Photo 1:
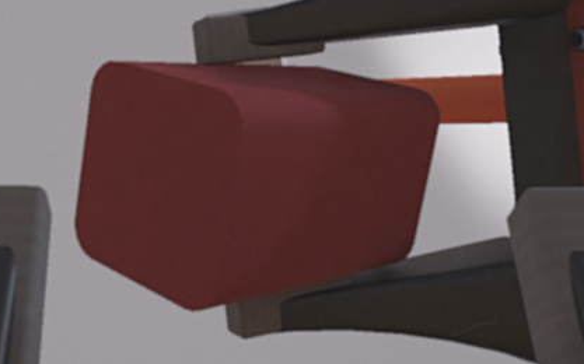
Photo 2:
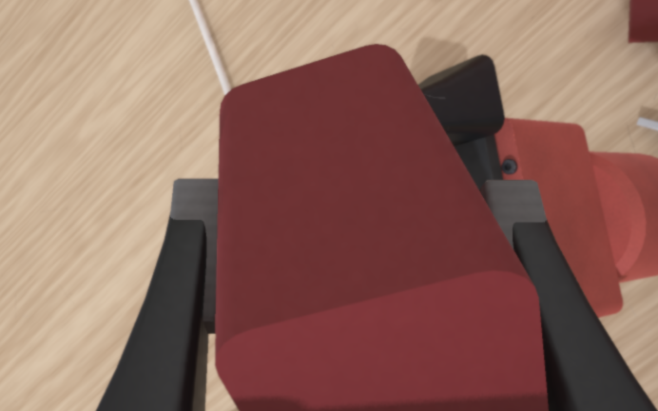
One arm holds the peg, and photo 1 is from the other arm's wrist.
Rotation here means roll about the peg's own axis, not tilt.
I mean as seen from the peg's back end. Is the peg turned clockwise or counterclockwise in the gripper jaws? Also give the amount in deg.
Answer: counterclockwise, 17°
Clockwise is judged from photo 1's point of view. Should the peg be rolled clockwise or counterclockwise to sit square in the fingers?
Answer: counterclockwise
